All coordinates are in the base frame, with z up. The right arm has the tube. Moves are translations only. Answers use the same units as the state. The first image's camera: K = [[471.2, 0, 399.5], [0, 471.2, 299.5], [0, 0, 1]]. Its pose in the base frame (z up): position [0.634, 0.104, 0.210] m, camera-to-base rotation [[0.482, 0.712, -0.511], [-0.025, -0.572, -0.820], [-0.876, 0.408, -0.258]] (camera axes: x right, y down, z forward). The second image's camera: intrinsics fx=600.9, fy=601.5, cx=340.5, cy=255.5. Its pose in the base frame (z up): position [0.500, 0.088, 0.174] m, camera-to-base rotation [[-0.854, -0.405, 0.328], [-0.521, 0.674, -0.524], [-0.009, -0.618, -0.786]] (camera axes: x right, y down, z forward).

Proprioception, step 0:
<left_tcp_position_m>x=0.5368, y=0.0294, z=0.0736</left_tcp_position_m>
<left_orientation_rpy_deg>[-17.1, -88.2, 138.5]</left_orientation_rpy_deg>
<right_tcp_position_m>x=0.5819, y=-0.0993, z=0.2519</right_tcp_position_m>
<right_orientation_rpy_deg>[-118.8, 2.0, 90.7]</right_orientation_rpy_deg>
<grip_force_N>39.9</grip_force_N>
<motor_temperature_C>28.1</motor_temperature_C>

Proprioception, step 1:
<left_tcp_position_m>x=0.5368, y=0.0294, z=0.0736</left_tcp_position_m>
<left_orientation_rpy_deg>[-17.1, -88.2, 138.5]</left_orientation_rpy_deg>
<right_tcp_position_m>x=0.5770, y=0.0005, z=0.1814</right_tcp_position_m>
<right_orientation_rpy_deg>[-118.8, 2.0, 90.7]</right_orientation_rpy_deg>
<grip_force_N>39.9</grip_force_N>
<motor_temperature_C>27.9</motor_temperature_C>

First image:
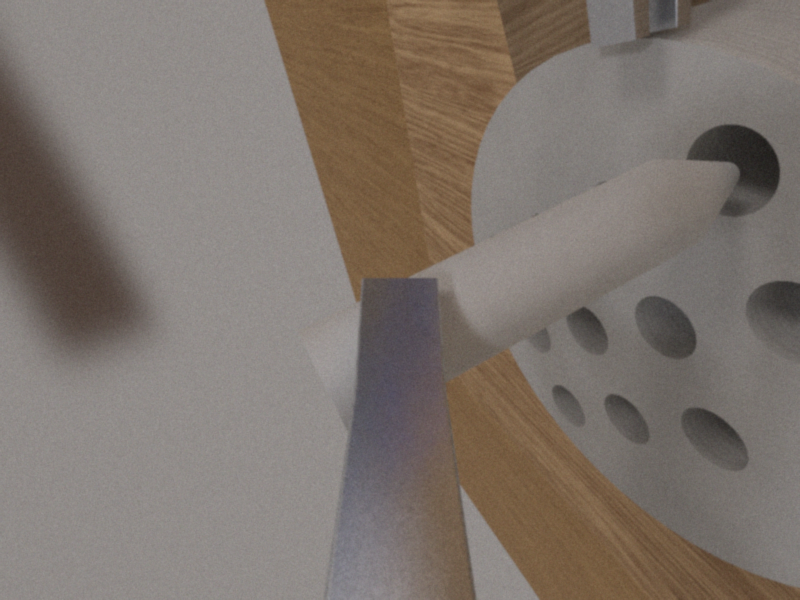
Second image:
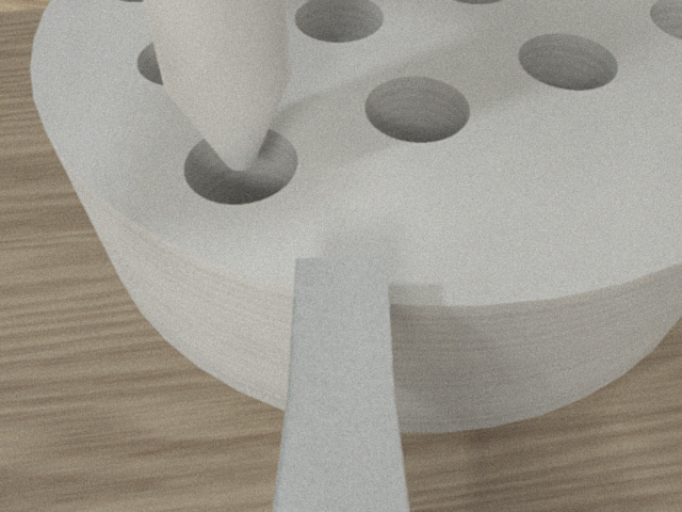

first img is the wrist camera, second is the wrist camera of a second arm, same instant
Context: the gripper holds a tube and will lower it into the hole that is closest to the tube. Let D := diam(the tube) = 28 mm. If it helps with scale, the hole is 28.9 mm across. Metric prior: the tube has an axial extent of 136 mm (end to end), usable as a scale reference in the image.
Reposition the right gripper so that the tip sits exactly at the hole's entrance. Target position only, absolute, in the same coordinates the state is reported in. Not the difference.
x=0.5767, y=0.0006, z=0.1811
